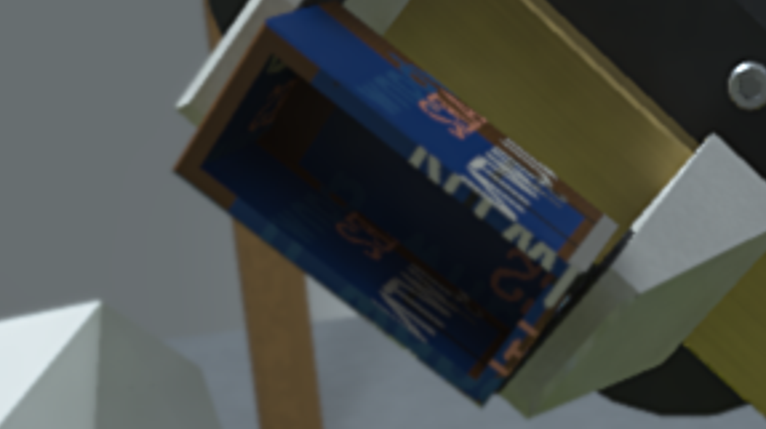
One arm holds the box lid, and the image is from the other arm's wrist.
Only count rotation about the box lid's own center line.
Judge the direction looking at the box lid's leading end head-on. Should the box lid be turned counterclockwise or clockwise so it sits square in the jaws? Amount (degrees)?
Clockwise, 4°
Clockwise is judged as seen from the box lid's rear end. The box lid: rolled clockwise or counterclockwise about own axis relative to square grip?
Clockwise
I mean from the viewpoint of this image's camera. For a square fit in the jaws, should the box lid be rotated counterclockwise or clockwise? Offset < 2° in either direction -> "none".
Clockwise
